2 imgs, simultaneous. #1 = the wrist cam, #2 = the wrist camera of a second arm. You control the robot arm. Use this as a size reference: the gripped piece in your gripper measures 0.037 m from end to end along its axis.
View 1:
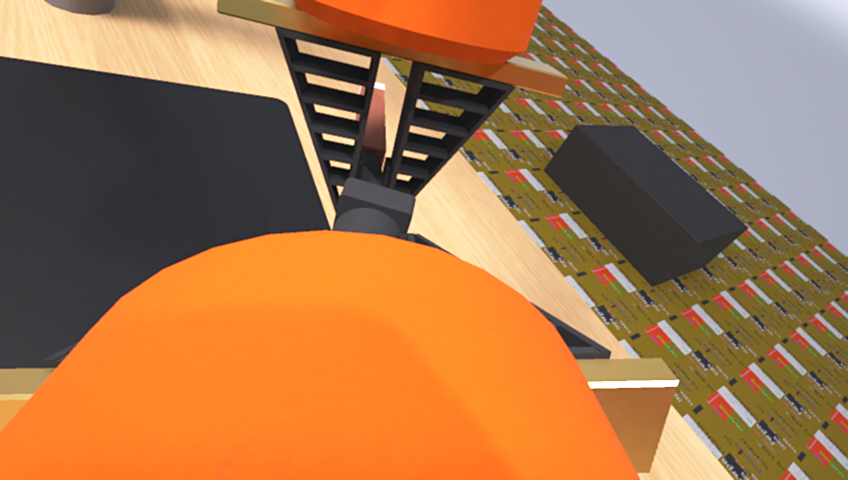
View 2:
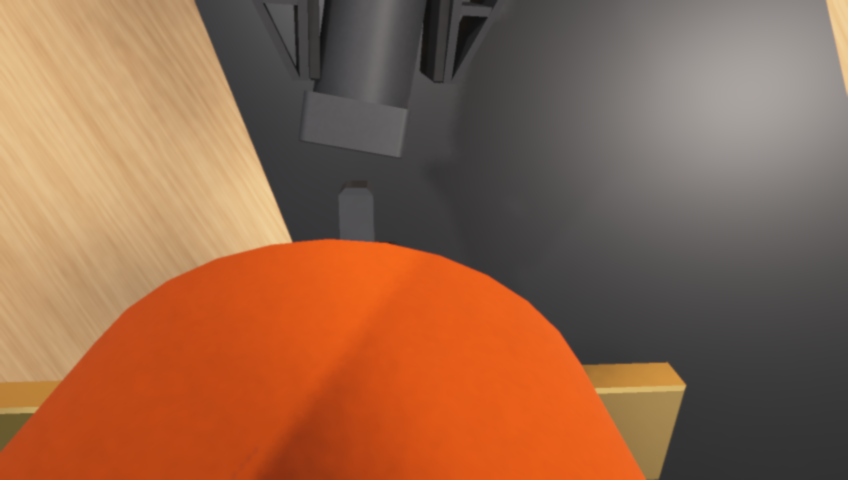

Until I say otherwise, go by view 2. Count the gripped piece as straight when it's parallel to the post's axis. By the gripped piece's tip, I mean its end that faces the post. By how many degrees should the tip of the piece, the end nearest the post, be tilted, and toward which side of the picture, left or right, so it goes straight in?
9.9° to the right

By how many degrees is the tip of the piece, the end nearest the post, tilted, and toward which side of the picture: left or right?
9.9° to the left

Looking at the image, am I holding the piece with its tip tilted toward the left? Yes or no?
Yes

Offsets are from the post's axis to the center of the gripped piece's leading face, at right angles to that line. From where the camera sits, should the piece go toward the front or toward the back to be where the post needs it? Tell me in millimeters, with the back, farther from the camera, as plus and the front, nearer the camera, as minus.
+10 mm

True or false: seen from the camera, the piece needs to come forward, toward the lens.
False

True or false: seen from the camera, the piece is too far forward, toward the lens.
True

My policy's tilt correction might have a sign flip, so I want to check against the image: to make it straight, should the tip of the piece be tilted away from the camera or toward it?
The tip should be tilted away from the camera.
